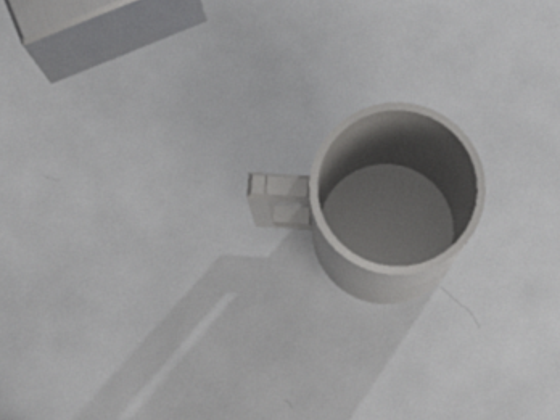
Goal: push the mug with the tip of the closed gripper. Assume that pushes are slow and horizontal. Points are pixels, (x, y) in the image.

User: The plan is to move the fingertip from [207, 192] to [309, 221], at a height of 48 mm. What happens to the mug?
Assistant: It slides, and turns counterclockwise by about 20° (seen from above).
